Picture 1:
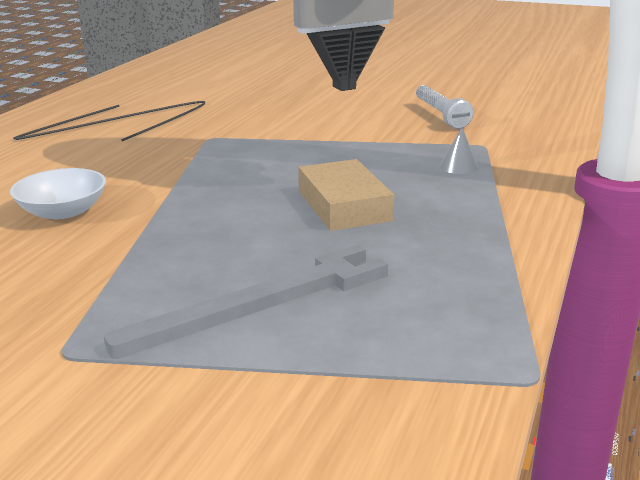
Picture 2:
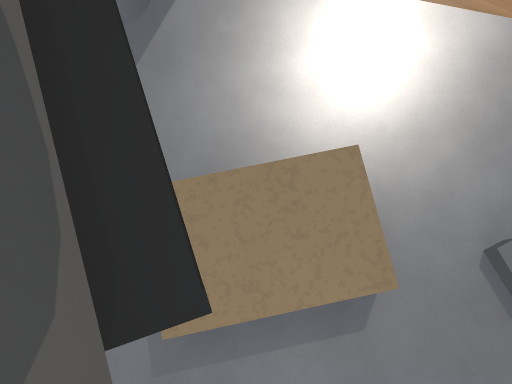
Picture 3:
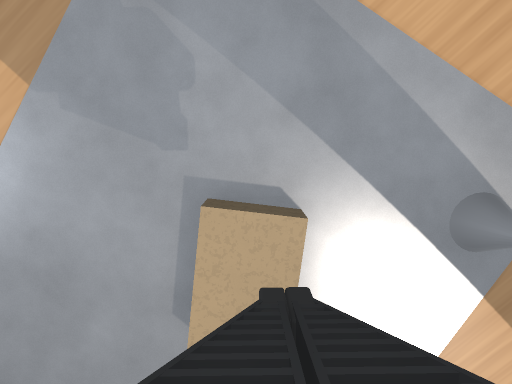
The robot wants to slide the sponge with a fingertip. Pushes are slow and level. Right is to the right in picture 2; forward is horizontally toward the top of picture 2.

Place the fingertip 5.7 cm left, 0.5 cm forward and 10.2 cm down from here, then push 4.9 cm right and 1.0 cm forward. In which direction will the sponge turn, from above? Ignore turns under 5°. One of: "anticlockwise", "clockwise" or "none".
clockwise
